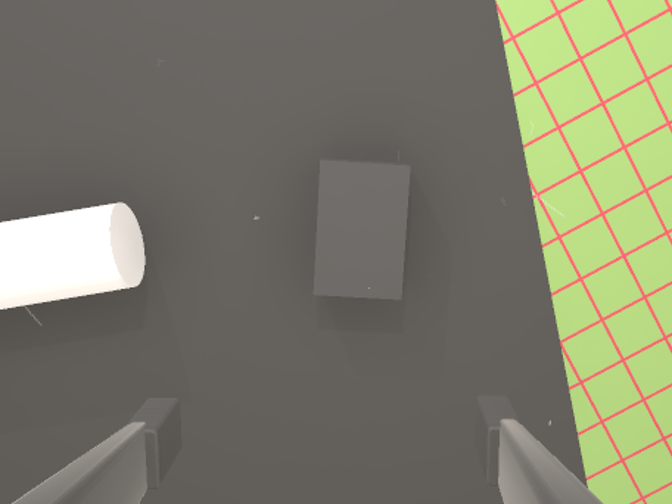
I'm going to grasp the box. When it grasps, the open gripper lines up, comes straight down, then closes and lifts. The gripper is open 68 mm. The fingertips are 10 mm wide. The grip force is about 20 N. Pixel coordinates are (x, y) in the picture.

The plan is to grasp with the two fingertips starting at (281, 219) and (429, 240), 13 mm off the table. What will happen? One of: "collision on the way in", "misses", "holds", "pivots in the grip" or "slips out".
holds
